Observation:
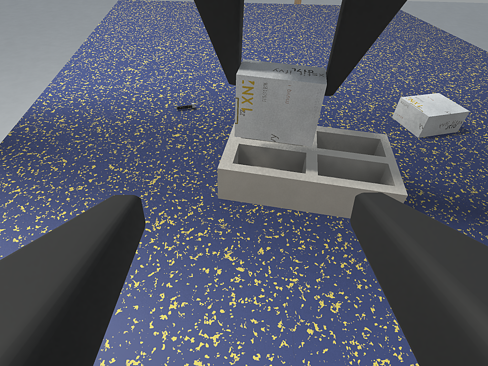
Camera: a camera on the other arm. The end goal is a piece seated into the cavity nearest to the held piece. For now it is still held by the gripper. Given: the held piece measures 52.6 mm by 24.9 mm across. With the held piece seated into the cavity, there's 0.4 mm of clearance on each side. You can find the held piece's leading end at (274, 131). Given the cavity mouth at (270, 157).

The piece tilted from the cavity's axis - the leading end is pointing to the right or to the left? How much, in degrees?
0 degrees
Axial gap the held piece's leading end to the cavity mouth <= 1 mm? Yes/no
No
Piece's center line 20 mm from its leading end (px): (277, 105)
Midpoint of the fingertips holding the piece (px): (280, 87)
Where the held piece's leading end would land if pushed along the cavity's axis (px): (271, 157)
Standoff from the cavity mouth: 23 mm
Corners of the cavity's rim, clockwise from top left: (238, 143), (306, 152), (305, 173), (232, 163)
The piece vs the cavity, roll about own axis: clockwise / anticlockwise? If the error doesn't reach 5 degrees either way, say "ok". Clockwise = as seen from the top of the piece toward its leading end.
ok
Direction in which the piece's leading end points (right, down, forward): [-0.04, 0.74, 0.67]
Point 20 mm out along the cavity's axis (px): (273, 135)
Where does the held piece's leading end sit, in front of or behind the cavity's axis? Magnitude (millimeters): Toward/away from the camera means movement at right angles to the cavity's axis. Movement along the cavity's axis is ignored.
0 mm
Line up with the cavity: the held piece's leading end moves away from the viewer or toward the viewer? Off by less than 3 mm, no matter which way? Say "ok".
ok
